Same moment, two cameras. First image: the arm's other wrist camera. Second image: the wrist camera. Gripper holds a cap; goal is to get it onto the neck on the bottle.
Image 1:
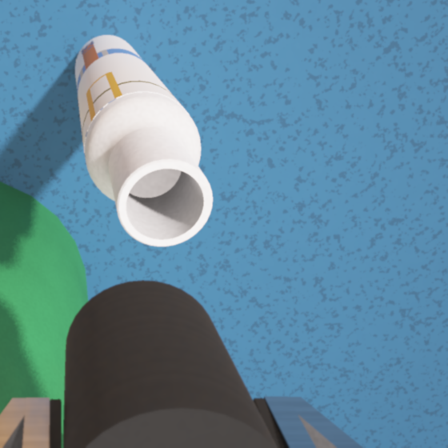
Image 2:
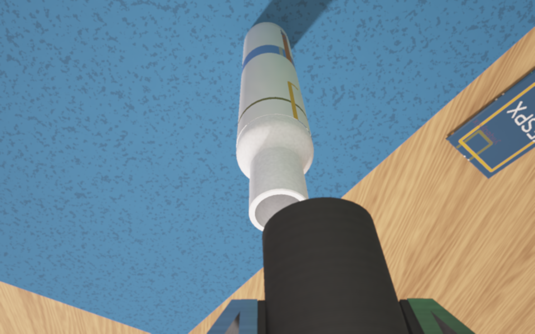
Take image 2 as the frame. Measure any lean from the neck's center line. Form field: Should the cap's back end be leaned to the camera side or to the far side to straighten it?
The back end should be leaned 8° to the camera side.
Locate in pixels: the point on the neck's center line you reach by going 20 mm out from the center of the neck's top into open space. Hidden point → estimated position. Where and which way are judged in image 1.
[197, 282]
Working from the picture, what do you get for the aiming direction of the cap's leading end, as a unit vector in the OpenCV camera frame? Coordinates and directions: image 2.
[-0.05, -0.69, 0.72]
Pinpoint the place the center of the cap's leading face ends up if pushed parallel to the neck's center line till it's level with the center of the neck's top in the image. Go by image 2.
[305, 171]
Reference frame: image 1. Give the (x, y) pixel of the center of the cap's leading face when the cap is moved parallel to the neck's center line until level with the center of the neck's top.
[125, 275]
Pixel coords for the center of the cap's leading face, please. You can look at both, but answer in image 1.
[140, 348]
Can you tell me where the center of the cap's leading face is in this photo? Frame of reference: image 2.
[317, 232]
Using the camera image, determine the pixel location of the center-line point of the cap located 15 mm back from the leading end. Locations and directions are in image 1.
[160, 434]
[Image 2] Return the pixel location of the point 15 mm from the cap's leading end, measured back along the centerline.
[333, 325]
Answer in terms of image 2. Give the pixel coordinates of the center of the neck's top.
[279, 213]
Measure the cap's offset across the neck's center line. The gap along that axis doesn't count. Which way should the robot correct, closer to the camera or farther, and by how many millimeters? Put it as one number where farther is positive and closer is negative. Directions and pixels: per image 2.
+10.4 mm
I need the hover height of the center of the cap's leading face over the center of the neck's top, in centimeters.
1.68 cm
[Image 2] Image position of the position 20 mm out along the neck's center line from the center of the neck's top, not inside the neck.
[286, 293]
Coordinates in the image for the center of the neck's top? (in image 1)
[164, 205]
